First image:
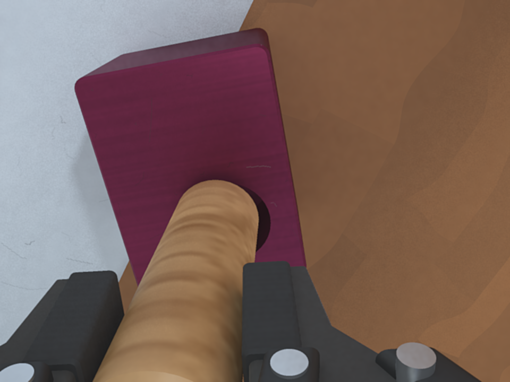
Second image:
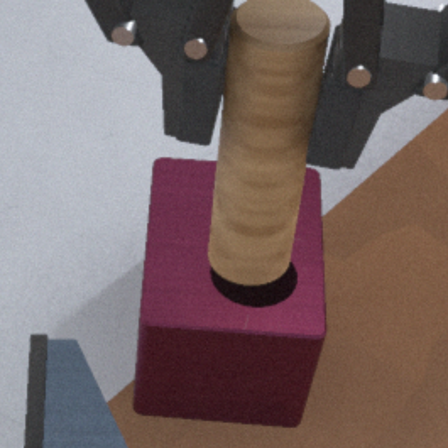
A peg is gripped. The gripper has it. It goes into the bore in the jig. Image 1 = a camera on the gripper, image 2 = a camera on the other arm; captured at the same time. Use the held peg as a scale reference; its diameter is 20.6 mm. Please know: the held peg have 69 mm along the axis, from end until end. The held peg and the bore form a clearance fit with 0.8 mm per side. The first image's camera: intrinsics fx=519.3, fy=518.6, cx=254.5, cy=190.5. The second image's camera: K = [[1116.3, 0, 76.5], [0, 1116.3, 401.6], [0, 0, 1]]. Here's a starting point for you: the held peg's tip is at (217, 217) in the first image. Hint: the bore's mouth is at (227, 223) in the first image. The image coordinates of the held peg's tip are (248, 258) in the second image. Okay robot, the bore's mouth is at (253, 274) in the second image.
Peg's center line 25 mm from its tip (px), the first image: (203, 267)
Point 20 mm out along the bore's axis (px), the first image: (221, 263)
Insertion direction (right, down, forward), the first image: [0.01, -0.38, 0.92]
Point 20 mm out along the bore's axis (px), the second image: (264, 217)
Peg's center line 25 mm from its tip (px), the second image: (258, 183)
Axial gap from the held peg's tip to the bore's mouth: 0.0022 m
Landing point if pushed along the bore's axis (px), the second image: (247, 264)
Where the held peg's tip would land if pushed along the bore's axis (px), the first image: (218, 213)
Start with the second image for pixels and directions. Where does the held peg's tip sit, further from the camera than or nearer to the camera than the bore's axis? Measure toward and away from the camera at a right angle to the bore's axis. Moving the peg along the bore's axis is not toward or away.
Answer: Further
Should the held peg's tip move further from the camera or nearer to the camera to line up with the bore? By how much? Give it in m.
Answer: Nearer, 0.0029 m
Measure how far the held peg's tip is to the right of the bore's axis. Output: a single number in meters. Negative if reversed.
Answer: -0.0020
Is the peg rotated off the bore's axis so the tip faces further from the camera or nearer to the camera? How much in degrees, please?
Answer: Nearer, 1.3 degrees
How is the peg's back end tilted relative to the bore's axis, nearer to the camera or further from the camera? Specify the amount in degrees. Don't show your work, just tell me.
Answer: Further, 1.3 degrees
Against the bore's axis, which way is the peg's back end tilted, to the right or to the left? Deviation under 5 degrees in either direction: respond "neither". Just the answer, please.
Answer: neither
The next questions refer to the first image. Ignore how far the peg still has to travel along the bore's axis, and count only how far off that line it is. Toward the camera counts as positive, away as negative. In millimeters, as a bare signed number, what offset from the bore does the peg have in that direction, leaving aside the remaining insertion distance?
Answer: 2.4
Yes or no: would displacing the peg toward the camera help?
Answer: No
